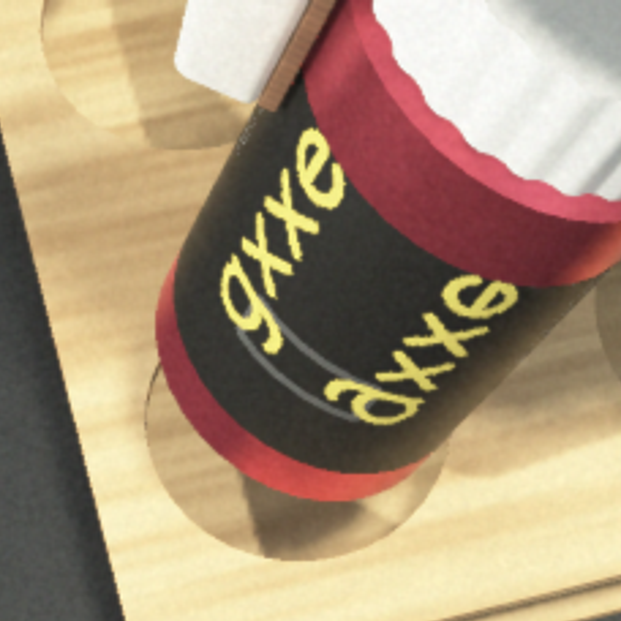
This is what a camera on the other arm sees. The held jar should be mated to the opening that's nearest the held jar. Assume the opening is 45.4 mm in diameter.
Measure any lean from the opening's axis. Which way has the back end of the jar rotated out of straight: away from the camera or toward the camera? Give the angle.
Away from the camera, 4°

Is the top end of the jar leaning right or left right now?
Right

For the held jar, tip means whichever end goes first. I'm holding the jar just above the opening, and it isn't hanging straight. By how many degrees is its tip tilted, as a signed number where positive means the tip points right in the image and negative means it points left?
-21°

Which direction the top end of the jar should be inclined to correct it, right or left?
It should be inclined to the left.

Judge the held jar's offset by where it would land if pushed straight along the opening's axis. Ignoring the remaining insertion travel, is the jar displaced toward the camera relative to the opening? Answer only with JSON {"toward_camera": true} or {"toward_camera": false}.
{"toward_camera": false}
